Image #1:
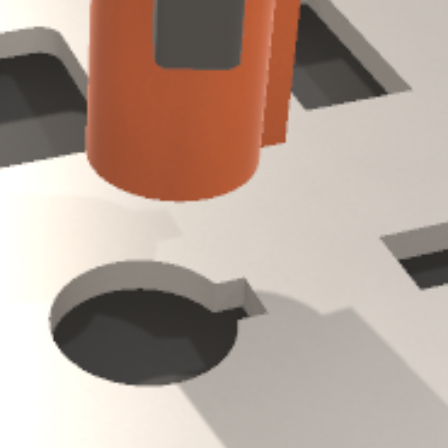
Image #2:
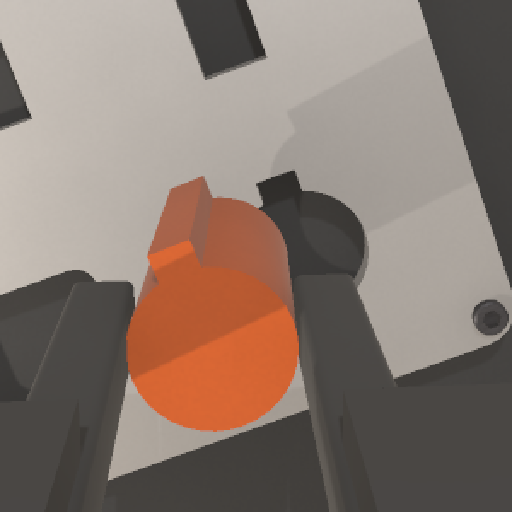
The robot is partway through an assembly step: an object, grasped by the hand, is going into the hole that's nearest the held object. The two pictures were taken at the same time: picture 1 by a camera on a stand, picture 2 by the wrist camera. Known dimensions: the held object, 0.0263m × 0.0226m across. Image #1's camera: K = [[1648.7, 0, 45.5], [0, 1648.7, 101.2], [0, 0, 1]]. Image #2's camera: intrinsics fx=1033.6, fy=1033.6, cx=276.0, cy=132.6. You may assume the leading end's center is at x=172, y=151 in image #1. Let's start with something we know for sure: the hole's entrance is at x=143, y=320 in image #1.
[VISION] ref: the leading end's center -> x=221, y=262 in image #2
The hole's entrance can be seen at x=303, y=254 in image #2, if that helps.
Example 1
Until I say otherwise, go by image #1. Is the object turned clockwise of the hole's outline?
No.

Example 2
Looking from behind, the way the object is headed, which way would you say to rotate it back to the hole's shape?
Clockwise.

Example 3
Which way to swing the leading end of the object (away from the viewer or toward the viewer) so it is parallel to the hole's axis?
away

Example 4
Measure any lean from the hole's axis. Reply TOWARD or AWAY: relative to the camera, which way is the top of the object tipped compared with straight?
AWAY

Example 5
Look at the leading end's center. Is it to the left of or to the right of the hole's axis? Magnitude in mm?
2.8 mm right

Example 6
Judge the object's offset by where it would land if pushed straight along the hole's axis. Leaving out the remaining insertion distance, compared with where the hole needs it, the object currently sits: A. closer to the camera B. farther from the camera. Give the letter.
B

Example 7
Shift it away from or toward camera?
Toward

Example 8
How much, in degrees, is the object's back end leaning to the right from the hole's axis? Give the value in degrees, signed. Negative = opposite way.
1

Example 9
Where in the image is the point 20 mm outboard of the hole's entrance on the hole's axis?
x=148, y=195

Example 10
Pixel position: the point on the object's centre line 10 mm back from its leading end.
x=176, y=86

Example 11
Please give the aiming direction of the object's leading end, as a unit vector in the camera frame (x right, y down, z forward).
[-0.01, 0.85, 0.53]

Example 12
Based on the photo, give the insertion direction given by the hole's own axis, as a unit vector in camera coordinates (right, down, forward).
[0.00, 0.83, 0.56]

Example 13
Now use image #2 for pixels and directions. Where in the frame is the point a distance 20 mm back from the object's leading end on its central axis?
x=217, y=301

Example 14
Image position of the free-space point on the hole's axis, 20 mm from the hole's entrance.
x=313, y=290

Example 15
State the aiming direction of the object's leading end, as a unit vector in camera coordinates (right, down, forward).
[-0.02, -0.17, 0.99]

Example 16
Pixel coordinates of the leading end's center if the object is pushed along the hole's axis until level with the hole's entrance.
x=220, y=236

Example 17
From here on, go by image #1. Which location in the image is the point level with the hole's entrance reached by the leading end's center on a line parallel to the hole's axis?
x=168, y=245
